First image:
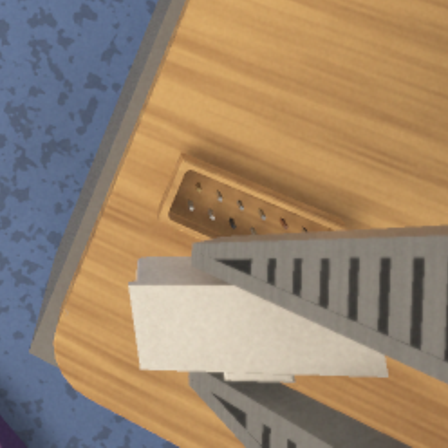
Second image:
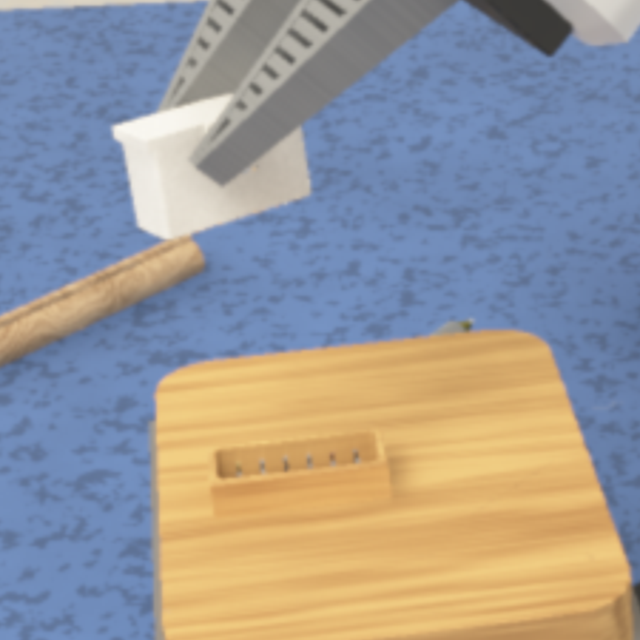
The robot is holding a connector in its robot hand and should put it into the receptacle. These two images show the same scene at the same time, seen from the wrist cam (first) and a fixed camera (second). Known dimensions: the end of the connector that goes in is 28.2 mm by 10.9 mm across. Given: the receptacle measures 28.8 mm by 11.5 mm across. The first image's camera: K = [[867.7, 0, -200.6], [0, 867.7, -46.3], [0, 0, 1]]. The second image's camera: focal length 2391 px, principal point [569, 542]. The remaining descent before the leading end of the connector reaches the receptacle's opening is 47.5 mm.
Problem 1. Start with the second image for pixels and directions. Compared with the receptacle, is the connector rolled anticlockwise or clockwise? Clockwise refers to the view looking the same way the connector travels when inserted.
Anticlockwise
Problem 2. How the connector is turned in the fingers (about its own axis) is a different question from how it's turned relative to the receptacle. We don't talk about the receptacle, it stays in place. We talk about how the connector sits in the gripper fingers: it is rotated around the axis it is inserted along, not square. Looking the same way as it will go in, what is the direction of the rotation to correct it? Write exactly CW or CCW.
CW
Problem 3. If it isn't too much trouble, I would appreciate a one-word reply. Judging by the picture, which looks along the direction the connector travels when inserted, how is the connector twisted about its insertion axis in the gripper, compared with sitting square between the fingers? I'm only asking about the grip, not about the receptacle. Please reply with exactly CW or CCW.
CCW
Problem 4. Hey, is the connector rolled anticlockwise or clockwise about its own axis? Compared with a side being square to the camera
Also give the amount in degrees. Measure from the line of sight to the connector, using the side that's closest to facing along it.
27° anticlockwise
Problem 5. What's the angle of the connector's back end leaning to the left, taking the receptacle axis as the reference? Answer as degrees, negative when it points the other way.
+2
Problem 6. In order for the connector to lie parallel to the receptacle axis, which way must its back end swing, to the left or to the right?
Right
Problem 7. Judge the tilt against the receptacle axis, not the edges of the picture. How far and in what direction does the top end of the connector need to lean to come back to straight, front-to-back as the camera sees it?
4° toward the camera
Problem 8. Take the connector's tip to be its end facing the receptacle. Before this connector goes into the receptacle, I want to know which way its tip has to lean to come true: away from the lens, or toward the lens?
Away from the lens
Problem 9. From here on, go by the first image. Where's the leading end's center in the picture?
[239, 292]
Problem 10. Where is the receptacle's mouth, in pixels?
[249, 224]
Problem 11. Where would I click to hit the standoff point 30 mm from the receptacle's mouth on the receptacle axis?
[271, 275]
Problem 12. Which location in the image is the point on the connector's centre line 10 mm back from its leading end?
[246, 311]
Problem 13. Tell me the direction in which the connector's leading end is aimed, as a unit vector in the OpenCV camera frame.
[0.37, 0.08, 0.92]
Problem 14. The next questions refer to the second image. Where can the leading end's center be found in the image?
[225, 210]
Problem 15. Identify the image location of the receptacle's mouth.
[296, 454]
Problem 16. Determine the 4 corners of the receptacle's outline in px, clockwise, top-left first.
[214, 449], [374, 430], [380, 460], [216, 479]
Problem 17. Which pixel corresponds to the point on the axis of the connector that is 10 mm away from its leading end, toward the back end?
[216, 153]
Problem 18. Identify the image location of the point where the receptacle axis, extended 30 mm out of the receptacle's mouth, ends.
[278, 301]
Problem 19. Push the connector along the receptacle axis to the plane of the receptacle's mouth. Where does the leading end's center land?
[257, 459]
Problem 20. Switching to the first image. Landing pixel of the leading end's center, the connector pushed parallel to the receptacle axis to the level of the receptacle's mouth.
[213, 208]
